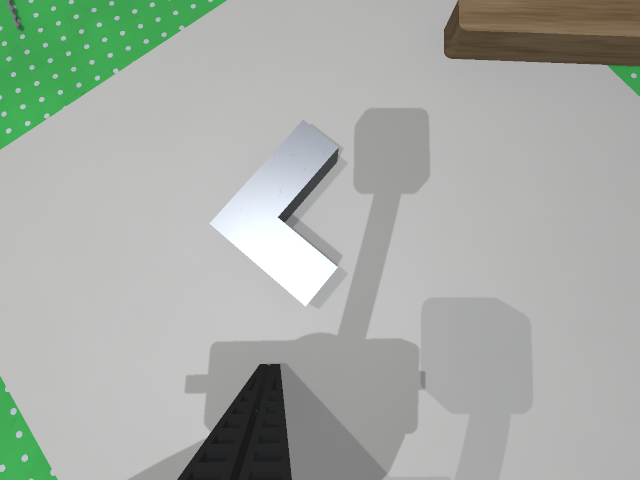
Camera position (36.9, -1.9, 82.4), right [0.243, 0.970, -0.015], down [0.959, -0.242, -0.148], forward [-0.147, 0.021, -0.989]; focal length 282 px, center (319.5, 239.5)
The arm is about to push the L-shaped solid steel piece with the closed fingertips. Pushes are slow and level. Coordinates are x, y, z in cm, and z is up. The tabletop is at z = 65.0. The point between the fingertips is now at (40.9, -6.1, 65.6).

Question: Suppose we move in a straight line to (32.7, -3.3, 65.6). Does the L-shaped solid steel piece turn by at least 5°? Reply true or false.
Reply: true

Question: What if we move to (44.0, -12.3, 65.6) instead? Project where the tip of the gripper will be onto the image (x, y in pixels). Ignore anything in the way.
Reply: (171, 456)
